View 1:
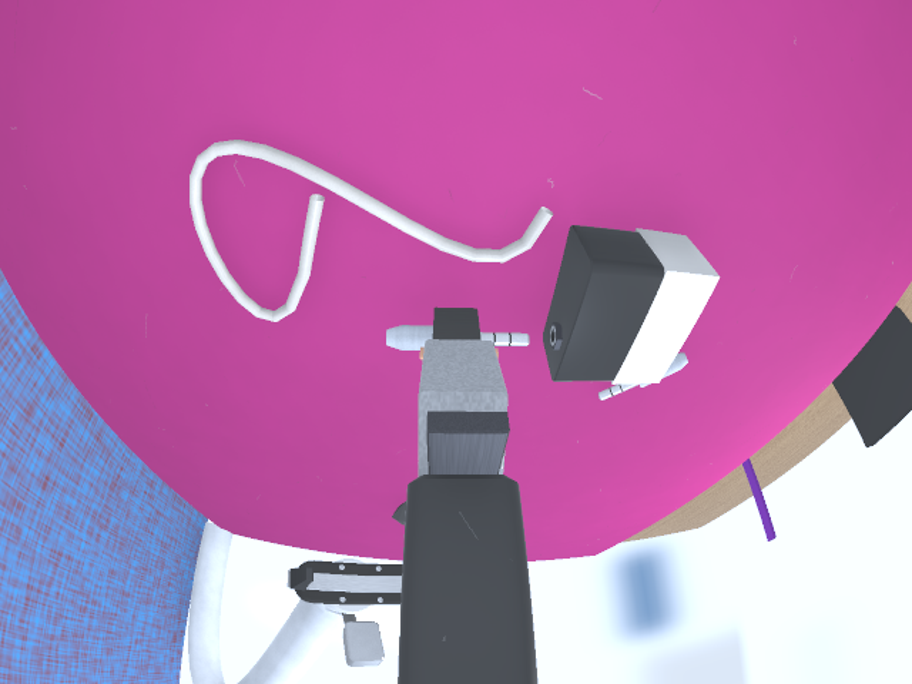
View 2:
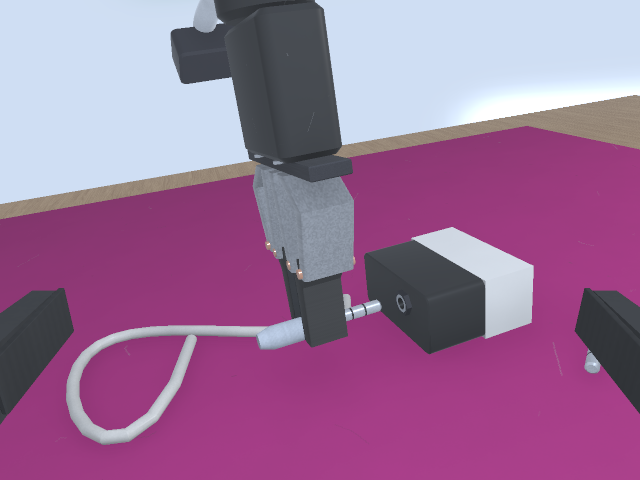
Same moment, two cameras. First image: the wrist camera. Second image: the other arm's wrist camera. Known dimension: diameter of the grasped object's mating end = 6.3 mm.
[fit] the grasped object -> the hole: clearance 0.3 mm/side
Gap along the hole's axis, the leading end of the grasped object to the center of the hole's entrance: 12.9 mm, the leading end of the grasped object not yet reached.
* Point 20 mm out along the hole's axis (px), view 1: x=513, y=334
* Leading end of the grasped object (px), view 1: x=528, y=339
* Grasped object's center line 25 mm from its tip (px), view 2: x=336, y=317
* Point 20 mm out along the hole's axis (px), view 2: x=368, y=313
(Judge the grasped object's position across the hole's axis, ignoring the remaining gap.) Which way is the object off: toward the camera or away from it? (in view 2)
Toward the camera, 1.7 mm.
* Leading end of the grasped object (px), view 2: x=379, y=304
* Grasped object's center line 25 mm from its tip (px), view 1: x=476, y=338
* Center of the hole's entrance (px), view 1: x=552, y=335
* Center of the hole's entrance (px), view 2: x=401, y=303
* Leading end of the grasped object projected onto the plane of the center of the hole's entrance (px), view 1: x=554, y=340
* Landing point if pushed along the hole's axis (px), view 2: x=400, y=298
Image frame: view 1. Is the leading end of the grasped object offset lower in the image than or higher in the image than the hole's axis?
Lower
